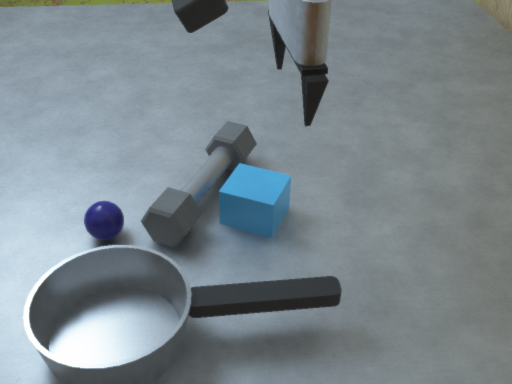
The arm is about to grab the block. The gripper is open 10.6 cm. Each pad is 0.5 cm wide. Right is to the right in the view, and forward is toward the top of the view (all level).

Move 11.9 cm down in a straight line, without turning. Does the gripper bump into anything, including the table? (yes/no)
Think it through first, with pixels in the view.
Path of the gripper's tip: (292, 94) to (286, 195)
Height above the table: 14.0 cm to 2.1 cm
Nothing is in the way.
Answer: no
